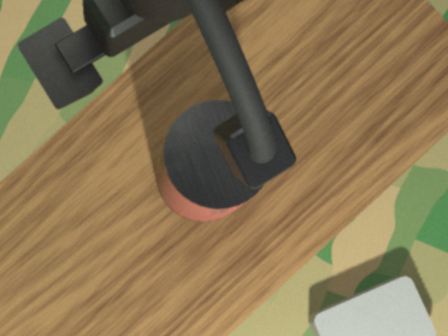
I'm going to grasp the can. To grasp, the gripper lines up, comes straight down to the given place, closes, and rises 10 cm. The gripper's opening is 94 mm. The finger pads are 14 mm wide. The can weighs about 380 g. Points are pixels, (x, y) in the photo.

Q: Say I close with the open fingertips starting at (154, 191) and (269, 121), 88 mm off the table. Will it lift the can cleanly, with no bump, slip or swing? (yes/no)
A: yes
